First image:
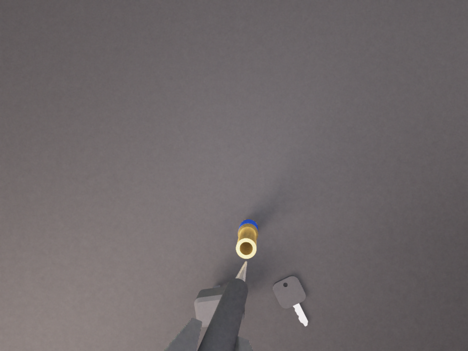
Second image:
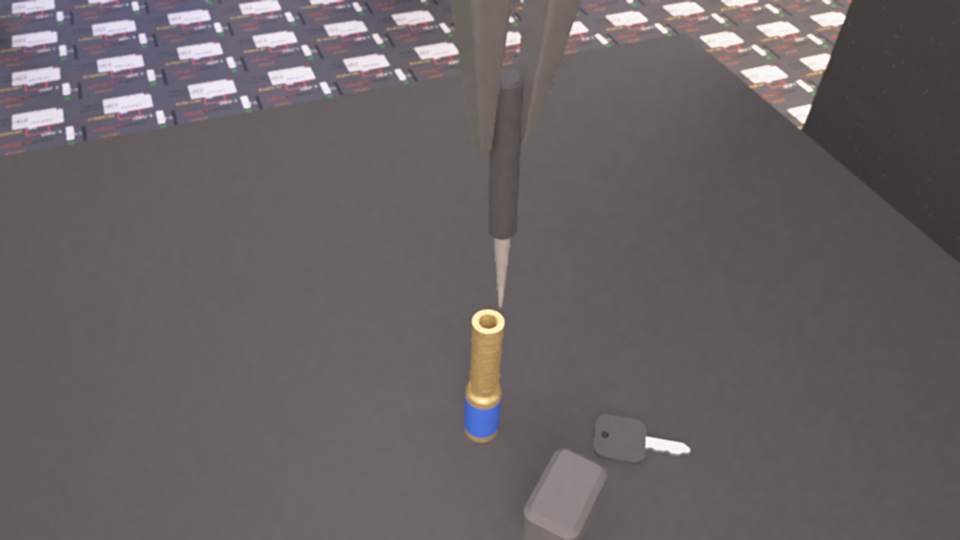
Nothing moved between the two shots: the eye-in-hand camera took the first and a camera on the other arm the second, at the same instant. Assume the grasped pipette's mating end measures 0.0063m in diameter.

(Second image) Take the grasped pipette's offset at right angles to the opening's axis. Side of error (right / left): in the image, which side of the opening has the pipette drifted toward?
Right
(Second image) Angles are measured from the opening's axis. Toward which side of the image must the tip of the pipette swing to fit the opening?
Left
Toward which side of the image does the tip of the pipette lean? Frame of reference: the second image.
Right
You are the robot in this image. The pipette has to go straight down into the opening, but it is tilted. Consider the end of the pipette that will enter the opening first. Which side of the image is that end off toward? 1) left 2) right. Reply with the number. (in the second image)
2
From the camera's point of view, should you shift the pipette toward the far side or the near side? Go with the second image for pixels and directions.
The far side
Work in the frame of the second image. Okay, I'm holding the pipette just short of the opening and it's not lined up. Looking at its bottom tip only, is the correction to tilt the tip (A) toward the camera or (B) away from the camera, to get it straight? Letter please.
A
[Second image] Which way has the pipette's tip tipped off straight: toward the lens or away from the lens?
Away from the lens, by 3°.
